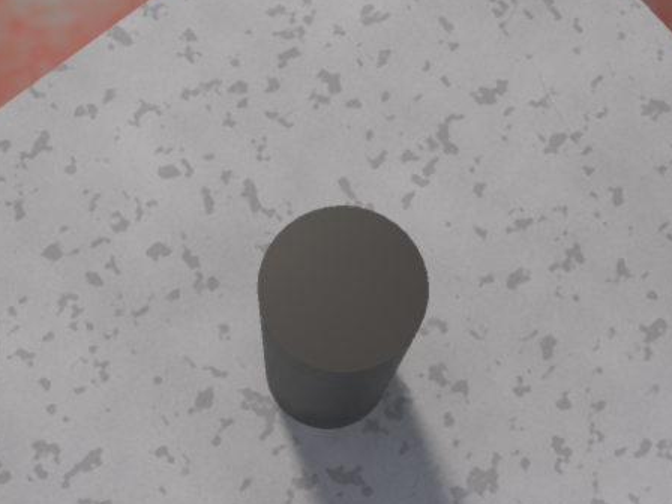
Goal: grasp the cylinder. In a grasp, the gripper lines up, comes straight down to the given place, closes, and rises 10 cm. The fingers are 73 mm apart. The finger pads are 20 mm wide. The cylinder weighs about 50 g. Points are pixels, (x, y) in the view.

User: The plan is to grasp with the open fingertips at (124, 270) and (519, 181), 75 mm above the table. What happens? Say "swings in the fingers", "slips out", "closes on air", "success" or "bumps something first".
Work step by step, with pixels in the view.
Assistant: Way in: clear.
The fingers overlap it by 3 mm from their tips.
Width at the pads: 29 mm
Once gripped, the pads press on it about 15° from head-on.
Weight: about 50 g
Center of mass: (334, 333), 9 mm horizontally from the middle of where it's gripped
The pads can hold that.
Answer: success
